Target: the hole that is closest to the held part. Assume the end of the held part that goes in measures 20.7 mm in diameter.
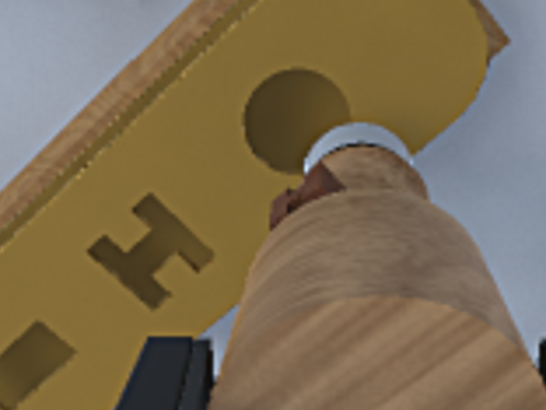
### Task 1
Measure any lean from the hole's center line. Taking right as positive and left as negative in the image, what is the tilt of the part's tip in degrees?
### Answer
4°

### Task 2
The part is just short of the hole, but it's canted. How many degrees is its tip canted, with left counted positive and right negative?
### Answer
-4°

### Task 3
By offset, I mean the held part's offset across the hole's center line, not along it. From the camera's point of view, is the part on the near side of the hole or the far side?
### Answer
The far side.

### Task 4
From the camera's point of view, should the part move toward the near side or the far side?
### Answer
Toward the near side.

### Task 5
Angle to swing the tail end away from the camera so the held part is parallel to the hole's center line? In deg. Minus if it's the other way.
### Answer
1

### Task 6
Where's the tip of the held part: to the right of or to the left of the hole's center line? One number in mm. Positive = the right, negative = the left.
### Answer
10

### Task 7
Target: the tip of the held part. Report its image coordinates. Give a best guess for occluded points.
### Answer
[358, 175]

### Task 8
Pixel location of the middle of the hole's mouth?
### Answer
[297, 123]

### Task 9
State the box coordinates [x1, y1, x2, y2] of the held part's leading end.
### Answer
[306, 124, 410, 224]

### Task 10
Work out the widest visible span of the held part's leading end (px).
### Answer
104 px

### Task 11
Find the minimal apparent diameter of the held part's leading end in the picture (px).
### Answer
99 px

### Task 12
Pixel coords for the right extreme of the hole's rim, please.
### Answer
[350, 112]

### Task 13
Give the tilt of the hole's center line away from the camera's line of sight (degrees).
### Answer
18°

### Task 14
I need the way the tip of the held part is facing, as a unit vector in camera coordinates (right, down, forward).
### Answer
[0.00, -0.53, 0.85]

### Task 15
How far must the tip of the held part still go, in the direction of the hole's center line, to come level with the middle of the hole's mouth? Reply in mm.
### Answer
11 mm

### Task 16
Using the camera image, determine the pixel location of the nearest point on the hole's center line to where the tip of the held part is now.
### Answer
[299, 141]

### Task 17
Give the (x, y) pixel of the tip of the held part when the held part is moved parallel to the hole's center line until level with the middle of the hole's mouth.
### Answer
[353, 155]

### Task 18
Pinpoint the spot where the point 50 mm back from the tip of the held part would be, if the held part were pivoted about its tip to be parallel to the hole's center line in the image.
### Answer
[389, 297]
